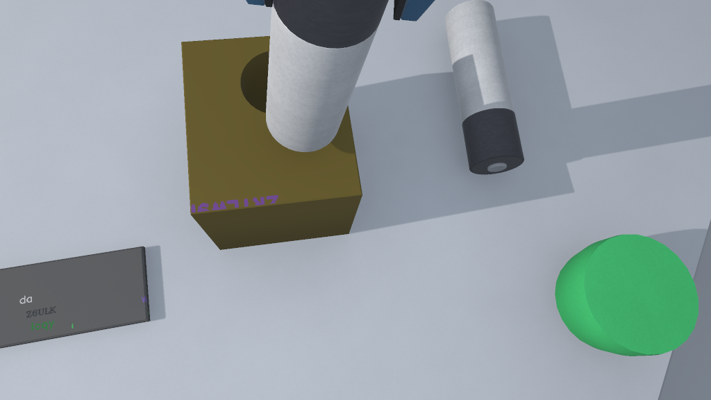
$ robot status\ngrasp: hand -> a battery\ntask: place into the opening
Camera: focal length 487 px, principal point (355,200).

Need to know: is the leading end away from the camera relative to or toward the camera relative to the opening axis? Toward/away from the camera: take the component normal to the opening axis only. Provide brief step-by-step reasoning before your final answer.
Leading end at (303,118), opening at (277,81)
Gap along the axis ≈ 7.2 mm
Pushed straight in, it lands at (303,129)
Its miss has a component of 48.7 px toward the camera
Scale that way ≈ 2.96 px/mm
Offset = 48.7 / 2.96 = 16.5 mm
So: Toward
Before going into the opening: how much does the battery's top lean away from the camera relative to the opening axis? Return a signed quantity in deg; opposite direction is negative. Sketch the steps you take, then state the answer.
Leading end at (303,118)
30 mm back along its center line: (315,60)
If it were straight, that would be at (302,57)
The difference has a component of 2.1 px toward the camera
At about 3.83 px/mm, that's 2.1 / 3.83 = 0.5 mm
Its top leans asin(0.5 / 30) = 1° that way, so its leading end points away from the camera
So: -1
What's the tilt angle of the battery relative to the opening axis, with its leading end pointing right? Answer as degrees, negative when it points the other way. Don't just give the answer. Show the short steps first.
Leading end at (303,118)
30 mm back along its center line: (315,60)
If it were straight, that would be at (302,57)
The difference has a component of 13.5 px right
At about 4.41 px/mm, that's 13.5 / 4.41 = 3.1 mm
Its top leans asin(3.1 / 30) = 6° that way, so its leading end points left
So: -6
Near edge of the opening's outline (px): (279,114)
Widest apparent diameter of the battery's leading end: 74 px
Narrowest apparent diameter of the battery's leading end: 66 px
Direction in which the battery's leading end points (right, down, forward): [-0.20, 0.29, 0.94]
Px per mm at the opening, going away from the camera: 2.9
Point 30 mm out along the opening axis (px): (270,18)
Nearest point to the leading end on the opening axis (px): (276,68)
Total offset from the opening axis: 17.8 mm
